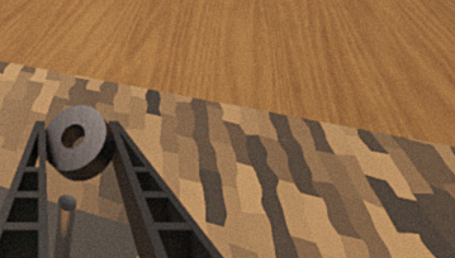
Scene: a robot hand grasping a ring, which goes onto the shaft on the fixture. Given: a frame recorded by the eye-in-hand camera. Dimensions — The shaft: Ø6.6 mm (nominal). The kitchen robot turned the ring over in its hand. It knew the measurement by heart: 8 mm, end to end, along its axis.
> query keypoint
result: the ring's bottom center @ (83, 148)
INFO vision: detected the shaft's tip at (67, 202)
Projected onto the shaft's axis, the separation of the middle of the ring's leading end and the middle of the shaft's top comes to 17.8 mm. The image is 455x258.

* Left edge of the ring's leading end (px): (54, 150)
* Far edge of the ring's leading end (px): (82, 118)
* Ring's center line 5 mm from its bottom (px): (77, 140)
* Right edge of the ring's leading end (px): (115, 145)
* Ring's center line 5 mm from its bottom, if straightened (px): (85, 137)
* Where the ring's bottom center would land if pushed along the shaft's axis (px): (79, 184)
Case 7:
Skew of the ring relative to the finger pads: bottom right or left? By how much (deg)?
Right, 29.3 degrees
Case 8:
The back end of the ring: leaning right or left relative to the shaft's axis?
Left
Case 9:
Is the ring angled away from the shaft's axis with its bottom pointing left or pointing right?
Right
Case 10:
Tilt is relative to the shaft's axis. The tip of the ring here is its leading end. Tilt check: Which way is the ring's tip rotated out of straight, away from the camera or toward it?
The tip is rotated 19.1° away from the camera.
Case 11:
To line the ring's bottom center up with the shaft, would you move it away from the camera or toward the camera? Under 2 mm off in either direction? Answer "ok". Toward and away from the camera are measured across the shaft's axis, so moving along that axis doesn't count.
Toward
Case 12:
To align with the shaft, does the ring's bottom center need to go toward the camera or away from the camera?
Toward
